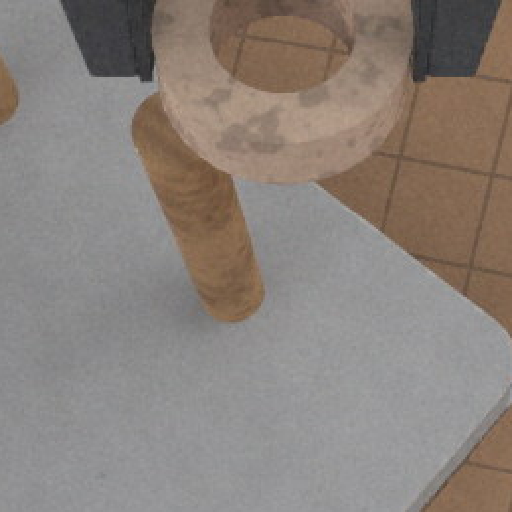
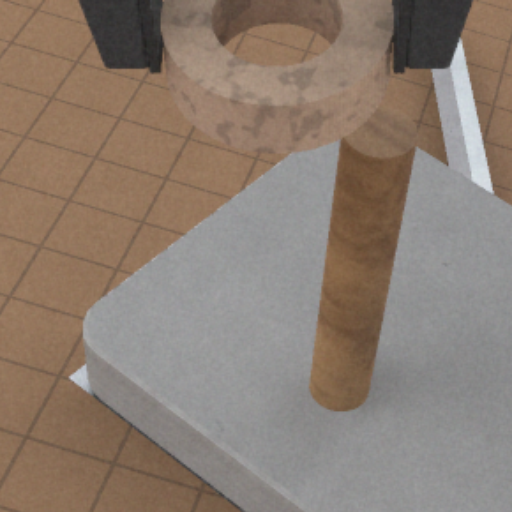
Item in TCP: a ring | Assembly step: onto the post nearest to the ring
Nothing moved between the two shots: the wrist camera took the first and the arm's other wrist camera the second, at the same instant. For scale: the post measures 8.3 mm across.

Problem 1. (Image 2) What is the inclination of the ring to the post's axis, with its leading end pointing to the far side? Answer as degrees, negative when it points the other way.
+6

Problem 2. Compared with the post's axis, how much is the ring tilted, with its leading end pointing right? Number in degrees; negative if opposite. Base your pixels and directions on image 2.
+4

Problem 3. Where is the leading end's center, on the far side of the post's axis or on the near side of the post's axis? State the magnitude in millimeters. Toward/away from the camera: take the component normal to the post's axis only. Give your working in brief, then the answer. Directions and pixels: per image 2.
Image 2: leading end at (278, 69), post at (380, 131)
Image 1: leading end at (284, 75), post at (173, 127)
Let g be the gap along the axis, d the offset away from image 2's camera, and s the offset to the right in image 2
s ≈ -11.4 mm
In image 2 it looks 4.5 mm out along the axis: 0.76 g + 0.65 d + 0.03 s = 4.5
In image 1 it looks 1.0 mm out along the axis: 0.47 g - 0.8 d + 0.36 s = 1.0
Solving: g = 7.9 mm, d = -1.8 mm
Answer: Near side, 1.8 mm

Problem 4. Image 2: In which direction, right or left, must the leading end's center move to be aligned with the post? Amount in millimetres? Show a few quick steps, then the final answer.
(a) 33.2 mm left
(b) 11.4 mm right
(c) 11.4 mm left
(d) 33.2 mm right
Leading end at (278, 69), post at (380, 131)
Gap along the axis ≈ 7.9 mm
Pushed straight on, it lands at (274, 129)
Its miss has a component of 105.5 px left
Scale that way ≈ 9.29 px/mm
Offset = 105.5 / 9.29 = 11.4 mm
Answer: b
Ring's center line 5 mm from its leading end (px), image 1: (283, 41)
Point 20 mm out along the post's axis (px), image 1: (134, 16)
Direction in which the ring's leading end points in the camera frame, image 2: [0.00, 0.45, 0.89]
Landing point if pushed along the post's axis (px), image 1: (291, 116)

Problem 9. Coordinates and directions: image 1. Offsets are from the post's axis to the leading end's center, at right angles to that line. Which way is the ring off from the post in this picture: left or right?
right
